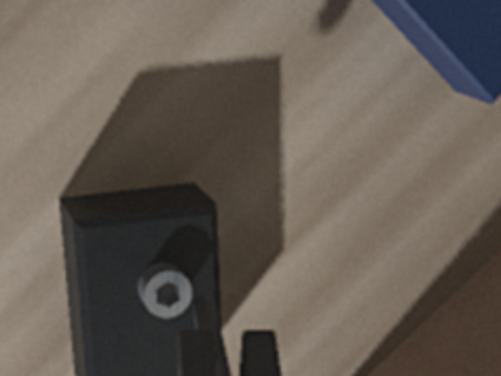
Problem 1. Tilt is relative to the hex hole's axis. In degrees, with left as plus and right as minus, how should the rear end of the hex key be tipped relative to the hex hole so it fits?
-11°

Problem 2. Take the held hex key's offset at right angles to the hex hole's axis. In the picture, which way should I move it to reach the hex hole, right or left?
left

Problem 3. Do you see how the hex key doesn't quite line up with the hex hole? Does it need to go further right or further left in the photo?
It needs to go further left.
